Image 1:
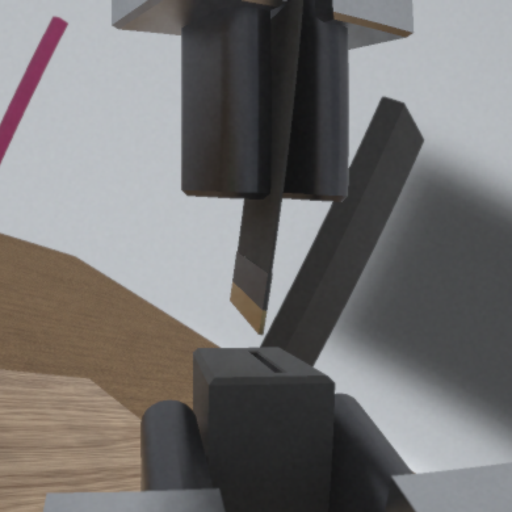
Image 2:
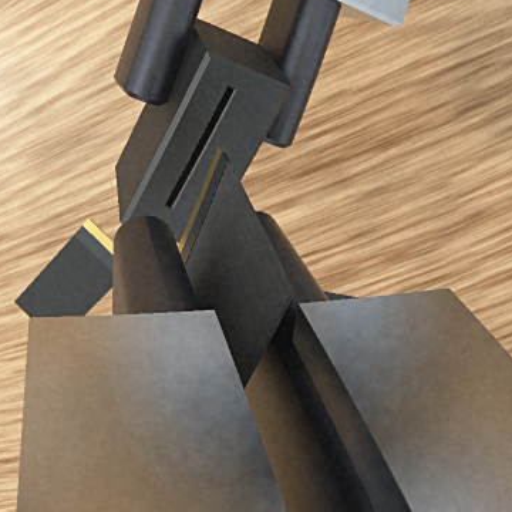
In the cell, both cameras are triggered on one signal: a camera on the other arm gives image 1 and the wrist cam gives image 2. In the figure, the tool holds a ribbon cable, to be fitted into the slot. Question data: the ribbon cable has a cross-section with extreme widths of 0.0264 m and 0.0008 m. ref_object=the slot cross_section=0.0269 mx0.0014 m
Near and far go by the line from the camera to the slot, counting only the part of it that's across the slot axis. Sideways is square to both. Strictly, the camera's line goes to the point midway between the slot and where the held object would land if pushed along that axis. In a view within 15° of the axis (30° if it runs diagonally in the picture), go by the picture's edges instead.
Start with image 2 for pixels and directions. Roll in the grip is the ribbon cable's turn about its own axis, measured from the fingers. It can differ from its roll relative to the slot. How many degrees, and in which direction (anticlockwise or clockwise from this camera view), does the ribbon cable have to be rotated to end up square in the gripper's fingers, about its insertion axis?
19°, anticlockwise

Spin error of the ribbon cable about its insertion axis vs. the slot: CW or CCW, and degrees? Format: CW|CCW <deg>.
CCW 4

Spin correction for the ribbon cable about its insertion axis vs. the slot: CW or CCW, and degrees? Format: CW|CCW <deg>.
CW 4

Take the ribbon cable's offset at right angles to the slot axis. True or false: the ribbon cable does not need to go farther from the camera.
True

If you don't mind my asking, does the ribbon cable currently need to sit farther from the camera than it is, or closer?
closer

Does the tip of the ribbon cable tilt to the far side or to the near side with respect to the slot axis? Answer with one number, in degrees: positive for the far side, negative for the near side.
12

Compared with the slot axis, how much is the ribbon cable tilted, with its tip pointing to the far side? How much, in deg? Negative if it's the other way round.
12

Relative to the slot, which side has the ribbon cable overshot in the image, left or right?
Left
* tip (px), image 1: (244, 316)
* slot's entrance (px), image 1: (265, 360)
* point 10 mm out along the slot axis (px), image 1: (265, 300)
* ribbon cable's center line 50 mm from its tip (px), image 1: (278, 38)
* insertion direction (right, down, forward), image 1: [0.01, 1.00, 0.08]
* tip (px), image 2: (194, 211)
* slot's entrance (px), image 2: (199, 150)
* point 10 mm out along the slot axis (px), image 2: (208, 177)
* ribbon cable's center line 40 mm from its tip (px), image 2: (224, 322)
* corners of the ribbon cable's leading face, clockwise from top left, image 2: (218, 147), (222, 148), (171, 271), (168, 270)
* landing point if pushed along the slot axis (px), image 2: (189, 191)
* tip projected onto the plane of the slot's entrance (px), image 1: (244, 354)

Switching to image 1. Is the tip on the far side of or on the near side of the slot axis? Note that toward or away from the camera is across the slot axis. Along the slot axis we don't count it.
far side

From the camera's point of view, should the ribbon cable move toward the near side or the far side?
Toward the near side.
